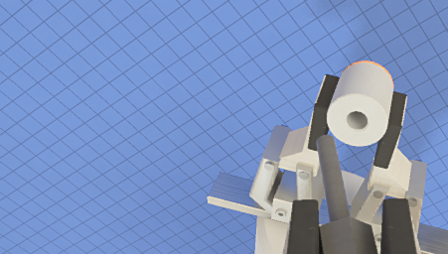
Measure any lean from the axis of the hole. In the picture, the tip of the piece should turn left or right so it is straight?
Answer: right
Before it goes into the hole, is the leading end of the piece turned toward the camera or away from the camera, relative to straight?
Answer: toward
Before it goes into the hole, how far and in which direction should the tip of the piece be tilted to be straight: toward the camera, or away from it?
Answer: 6° away from the camera
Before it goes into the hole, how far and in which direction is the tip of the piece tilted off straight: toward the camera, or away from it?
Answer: 6° toward the camera
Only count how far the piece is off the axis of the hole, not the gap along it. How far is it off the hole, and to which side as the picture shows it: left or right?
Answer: 8.0 mm to the left
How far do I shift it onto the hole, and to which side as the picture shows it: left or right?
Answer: 8.0 mm to the right
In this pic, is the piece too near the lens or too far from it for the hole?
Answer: Too near
